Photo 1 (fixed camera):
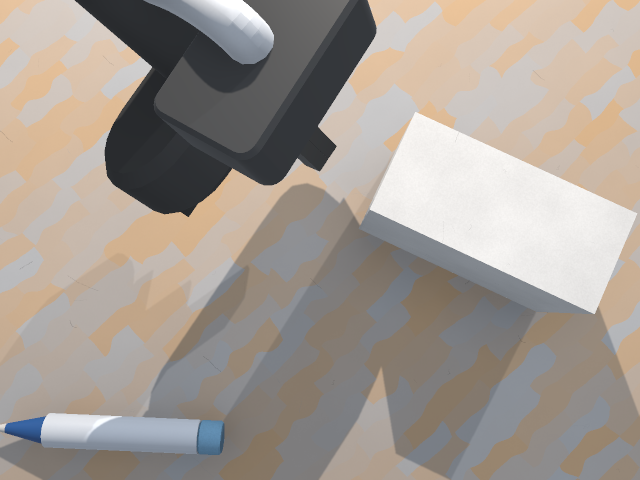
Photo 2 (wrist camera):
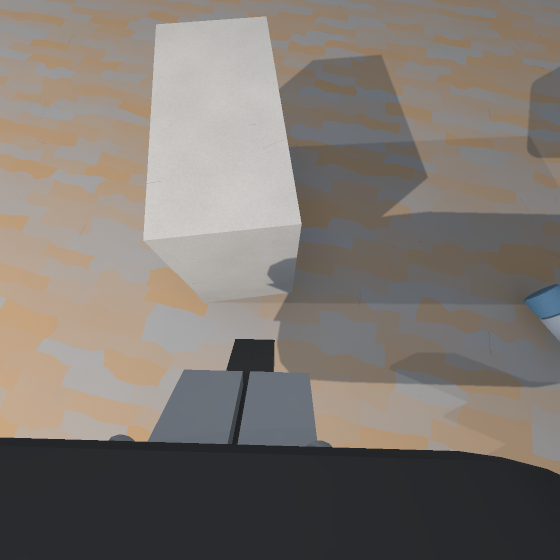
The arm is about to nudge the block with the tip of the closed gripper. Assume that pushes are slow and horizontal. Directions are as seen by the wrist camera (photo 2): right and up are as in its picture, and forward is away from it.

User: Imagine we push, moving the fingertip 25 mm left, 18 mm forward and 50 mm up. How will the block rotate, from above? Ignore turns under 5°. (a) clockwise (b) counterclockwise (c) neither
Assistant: a

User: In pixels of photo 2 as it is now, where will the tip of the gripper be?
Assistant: (204, 232)

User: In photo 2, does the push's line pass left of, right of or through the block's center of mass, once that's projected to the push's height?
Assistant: Left of it
